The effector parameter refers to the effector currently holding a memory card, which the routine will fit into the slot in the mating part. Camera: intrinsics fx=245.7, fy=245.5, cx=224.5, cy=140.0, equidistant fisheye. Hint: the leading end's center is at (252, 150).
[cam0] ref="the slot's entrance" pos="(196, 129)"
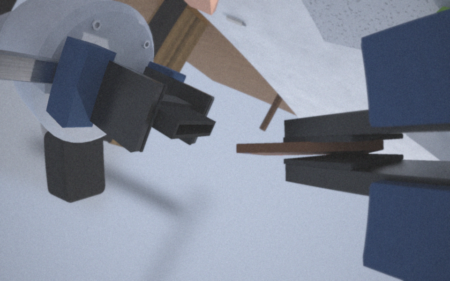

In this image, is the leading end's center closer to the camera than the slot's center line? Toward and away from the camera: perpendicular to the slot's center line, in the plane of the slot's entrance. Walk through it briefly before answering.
Leading end at (252, 150), slot at (196, 129)
Gap along the axis ≈ 24.8 mm
Pushed straight in, it lands at (181, 112)
Its miss has a component of 21.2 px closer to the camera
Scale that way ≈ 1.37 px/mm
Offset = 21.2 / 1.37 = 15.5 mm
So: yes
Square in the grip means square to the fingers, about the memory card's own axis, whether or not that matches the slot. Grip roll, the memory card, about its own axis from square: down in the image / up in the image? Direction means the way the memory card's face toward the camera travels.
up
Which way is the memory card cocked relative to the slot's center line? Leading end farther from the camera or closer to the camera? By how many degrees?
farther, 11°
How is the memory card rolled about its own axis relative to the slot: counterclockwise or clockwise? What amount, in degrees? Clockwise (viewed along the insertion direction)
clockwise, 7°
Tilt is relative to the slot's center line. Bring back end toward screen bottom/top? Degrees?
Toward screen bottom, 28°
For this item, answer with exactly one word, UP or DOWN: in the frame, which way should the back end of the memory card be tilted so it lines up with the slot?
DOWN
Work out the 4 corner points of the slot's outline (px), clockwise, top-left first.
(179, 124), (213, 124), (209, 132), (175, 135)
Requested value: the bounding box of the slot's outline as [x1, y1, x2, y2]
[175, 124, 213, 135]
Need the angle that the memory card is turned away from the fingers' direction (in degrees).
40°
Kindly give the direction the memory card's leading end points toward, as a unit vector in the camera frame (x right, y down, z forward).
[-0.91, 0.03, 0.42]
